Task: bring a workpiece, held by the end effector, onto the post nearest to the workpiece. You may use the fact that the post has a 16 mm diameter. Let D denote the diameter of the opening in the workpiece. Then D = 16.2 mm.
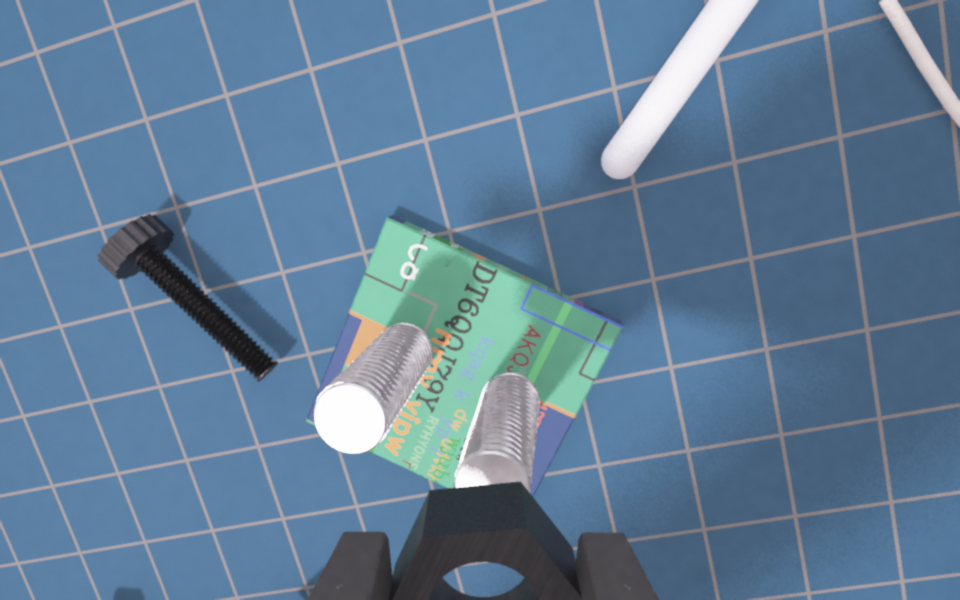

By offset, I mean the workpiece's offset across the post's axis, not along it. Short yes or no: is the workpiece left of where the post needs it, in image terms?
No

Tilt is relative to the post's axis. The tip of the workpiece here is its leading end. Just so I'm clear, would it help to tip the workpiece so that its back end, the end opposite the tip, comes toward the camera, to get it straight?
No

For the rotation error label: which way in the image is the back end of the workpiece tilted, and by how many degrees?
Right, 6.9°

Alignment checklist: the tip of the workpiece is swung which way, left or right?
left

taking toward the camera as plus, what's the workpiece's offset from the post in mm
+0.7 mm

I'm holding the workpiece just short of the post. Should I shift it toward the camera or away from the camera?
I should shift it away from the camera.
